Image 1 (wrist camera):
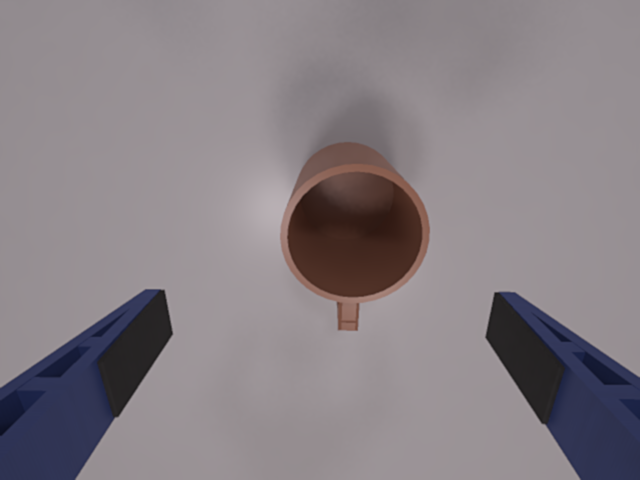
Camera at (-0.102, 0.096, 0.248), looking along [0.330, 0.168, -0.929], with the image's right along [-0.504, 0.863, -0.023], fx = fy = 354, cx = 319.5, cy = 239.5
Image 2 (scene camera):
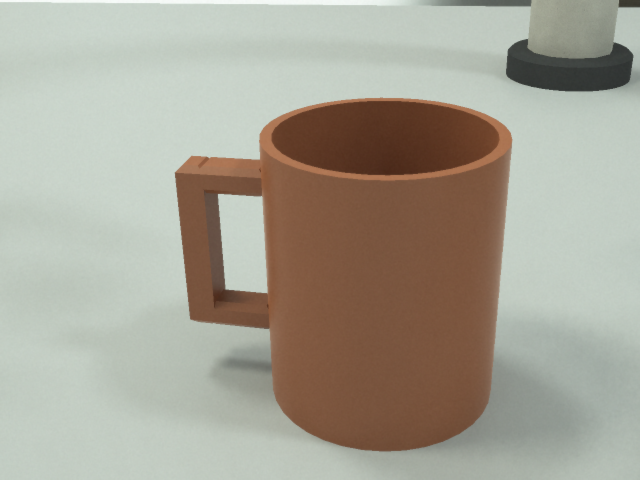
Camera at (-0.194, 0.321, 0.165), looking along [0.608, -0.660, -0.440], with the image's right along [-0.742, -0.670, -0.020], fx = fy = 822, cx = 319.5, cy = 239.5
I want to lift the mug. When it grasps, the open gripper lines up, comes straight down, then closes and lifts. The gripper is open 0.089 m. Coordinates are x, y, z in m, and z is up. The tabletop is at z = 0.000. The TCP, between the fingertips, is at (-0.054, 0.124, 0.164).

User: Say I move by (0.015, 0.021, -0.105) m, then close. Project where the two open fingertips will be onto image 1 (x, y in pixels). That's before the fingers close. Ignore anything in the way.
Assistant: (269, 245) and (424, 246)

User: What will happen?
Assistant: It's held firmly, and lifts cleanly.
